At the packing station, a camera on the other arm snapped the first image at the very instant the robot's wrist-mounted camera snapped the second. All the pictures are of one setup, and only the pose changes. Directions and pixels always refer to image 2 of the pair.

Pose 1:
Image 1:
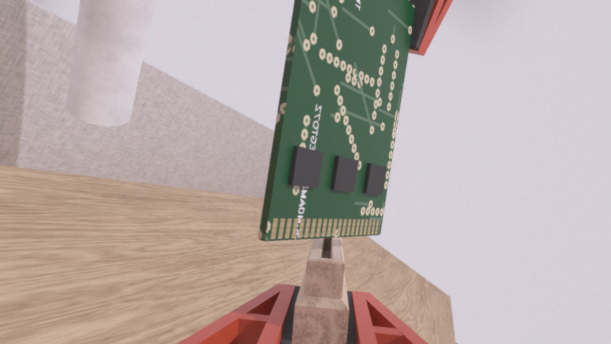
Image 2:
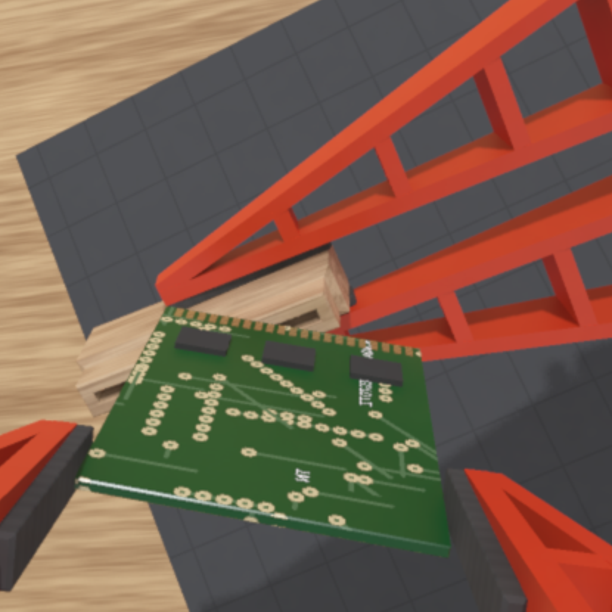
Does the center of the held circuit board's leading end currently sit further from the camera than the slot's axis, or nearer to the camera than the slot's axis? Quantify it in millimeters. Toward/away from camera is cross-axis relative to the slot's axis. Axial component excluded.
nearer, 10.3 mm

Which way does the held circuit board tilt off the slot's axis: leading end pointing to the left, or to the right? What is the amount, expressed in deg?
right, 2 degrees

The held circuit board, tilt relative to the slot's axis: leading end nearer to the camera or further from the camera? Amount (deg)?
further, 3 degrees

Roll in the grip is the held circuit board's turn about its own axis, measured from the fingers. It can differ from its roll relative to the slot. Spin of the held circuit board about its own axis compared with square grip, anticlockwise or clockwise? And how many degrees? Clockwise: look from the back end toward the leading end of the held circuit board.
clockwise, 3 degrees
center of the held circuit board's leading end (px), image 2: (291, 331)

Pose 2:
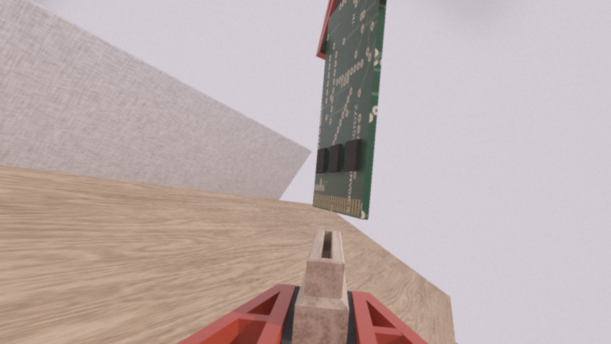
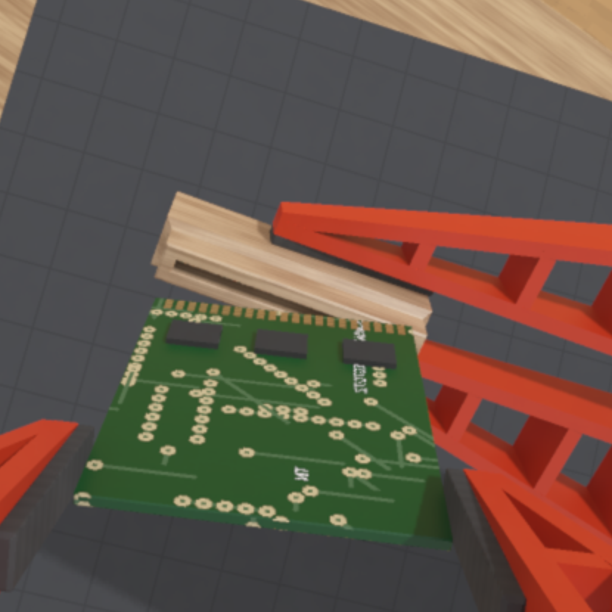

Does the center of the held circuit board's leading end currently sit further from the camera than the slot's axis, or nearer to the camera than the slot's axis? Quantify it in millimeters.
nearer, 1.9 mm

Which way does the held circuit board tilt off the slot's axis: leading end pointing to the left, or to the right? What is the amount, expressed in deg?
right, 2 degrees

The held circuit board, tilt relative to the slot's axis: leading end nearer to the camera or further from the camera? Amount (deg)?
further, 1 degree

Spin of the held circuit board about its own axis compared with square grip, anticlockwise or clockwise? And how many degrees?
0 degrees
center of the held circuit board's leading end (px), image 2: (282, 315)

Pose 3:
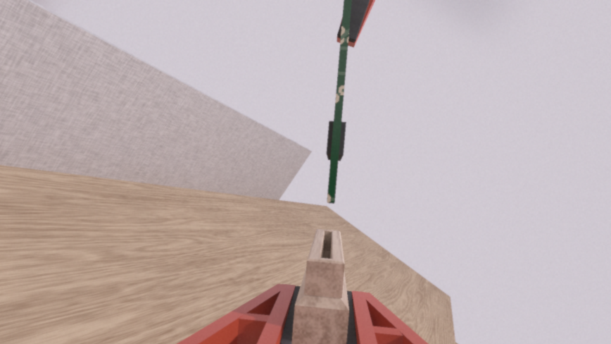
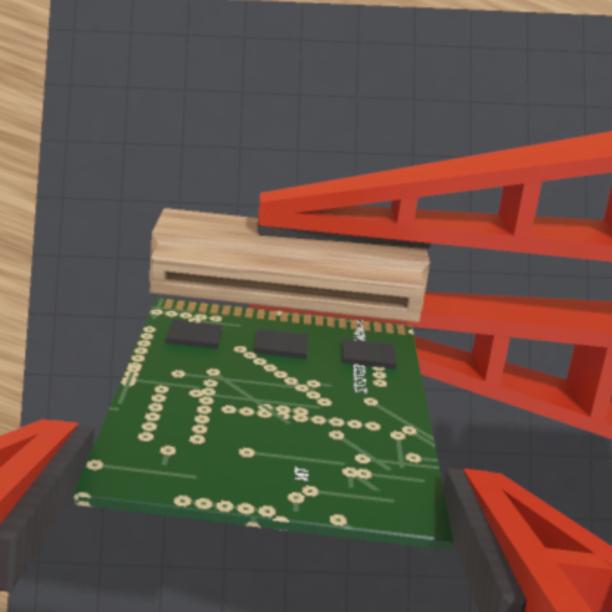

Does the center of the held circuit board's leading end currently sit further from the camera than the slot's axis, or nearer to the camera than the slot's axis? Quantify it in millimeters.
0.0 mm

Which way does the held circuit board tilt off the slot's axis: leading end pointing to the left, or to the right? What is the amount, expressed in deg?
0 degrees

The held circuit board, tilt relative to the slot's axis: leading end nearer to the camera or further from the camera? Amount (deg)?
0 degrees

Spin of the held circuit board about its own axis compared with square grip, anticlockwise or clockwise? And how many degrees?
0 degrees
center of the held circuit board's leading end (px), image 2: (282, 315)
